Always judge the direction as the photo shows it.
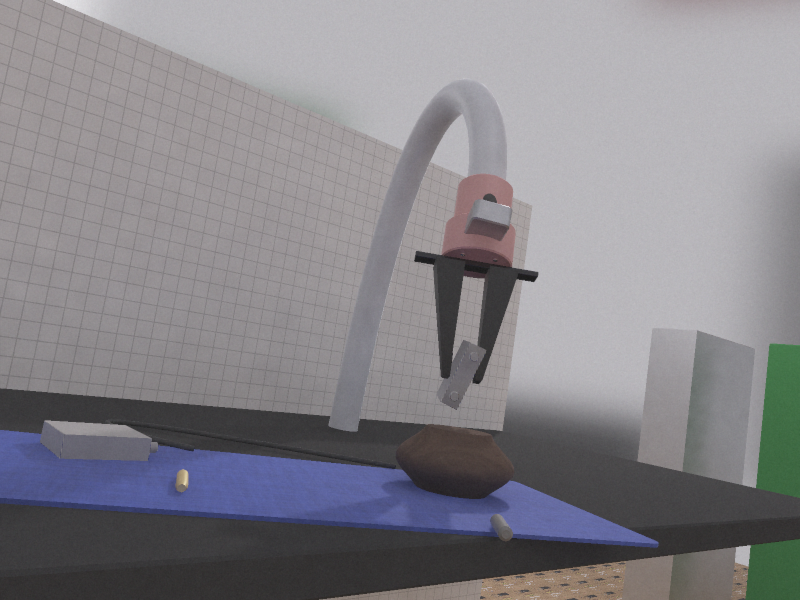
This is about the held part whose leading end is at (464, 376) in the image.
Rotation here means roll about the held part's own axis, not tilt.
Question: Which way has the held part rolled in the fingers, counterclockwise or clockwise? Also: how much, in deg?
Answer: Clockwise, 17°
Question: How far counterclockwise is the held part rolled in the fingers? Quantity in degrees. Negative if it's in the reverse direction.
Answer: -17
